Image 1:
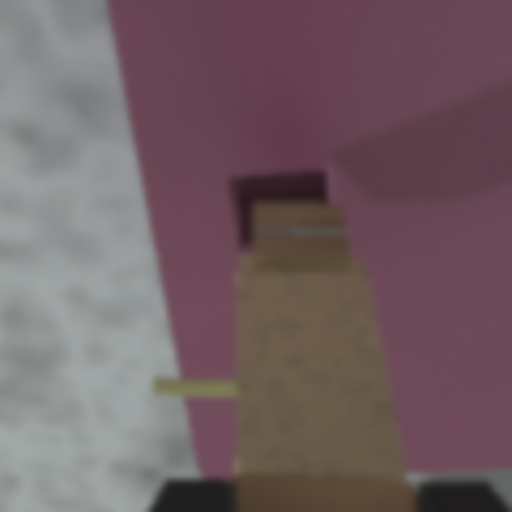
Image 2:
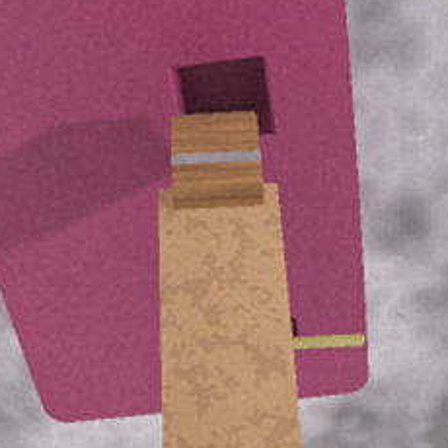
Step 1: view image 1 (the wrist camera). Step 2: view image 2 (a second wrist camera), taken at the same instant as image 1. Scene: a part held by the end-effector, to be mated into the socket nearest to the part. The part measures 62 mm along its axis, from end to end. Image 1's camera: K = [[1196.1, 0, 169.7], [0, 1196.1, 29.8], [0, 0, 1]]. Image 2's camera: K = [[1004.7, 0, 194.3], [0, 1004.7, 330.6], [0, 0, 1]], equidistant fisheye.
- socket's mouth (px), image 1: [283, 211]
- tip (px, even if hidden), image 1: [296, 241]
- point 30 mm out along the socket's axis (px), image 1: [298, 436]
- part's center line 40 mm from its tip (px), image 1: [318, 488]
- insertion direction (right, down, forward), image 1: [0.03, -0.57, 0.82]
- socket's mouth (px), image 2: [223, 103]
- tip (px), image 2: [214, 140]
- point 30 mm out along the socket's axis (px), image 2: [229, 258]
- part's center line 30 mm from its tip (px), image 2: [227, 370]
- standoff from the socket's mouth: 6.1 mm
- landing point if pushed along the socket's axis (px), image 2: [214, 113]
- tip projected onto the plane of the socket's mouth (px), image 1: [294, 202]

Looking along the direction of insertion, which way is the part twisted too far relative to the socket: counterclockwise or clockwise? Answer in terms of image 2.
clockwise

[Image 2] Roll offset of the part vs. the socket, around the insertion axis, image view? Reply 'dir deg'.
cw 6

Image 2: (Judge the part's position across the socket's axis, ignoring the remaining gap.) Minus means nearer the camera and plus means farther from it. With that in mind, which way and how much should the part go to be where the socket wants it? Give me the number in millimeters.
-1.4 mm

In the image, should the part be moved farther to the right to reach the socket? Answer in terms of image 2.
Yes

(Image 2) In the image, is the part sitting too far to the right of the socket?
No

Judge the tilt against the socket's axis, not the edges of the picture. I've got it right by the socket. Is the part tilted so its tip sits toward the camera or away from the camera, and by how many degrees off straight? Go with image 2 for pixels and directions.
Tip toward the camera, 17°

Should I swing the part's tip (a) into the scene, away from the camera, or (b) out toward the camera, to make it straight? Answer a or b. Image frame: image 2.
a

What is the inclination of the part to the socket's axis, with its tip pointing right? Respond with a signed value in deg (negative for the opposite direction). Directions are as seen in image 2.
-1

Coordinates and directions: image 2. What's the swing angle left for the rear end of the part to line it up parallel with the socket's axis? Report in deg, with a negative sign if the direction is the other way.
1

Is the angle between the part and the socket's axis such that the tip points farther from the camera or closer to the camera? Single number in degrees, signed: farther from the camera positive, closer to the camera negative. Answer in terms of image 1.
17

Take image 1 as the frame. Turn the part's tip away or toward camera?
toward
